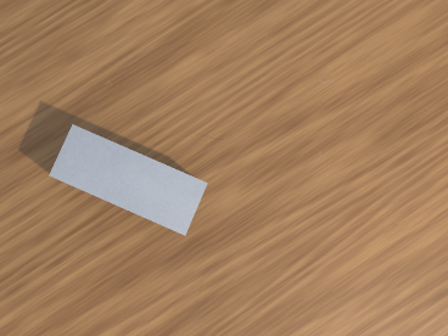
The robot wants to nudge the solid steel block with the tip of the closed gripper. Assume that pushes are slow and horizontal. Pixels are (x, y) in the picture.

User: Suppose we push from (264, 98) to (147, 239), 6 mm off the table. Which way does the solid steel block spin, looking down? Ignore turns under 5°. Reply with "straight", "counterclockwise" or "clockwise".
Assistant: clockwise
